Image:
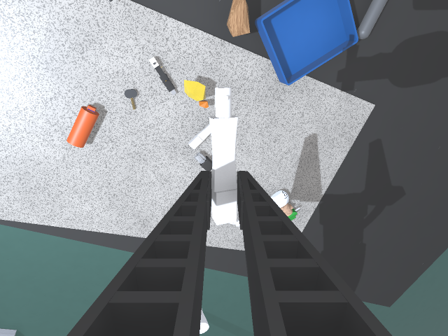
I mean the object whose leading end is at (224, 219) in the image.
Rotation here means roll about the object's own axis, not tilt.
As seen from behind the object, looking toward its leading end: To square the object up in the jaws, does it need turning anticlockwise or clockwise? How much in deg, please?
18° clockwise
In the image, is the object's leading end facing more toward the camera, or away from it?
away
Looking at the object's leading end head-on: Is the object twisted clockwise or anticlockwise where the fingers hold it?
clockwise
